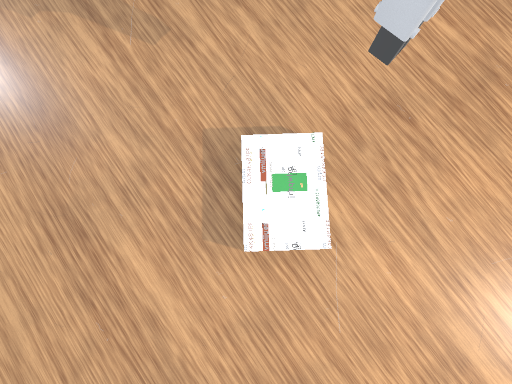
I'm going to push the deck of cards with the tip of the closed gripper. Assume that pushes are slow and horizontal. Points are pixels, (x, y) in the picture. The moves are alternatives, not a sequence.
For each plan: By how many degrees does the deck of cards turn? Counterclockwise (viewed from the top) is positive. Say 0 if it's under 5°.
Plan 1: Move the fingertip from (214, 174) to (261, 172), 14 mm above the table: -18
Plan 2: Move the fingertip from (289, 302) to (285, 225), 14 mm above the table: 0
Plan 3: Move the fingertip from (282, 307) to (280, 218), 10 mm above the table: 0
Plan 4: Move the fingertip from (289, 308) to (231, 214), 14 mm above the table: -35
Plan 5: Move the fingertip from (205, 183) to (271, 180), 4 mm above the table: -22
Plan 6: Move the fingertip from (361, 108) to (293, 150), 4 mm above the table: 14
